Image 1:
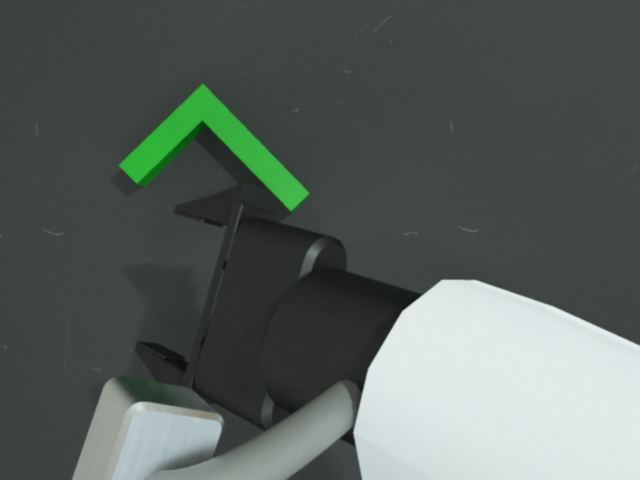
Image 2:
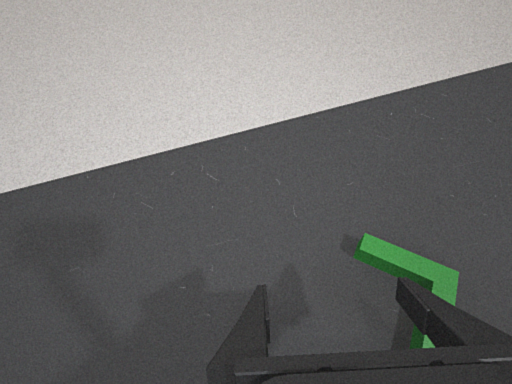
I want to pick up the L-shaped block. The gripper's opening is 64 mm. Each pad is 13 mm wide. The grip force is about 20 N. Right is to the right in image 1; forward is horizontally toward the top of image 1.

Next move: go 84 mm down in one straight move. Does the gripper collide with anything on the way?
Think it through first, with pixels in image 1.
Path of the gripper's tip: [164, 278] to [195, 272]
Height above the table: 77 mm to -7 mm
After 73 mm, a finger hits the table at [185, 327].
Answer: Yes.
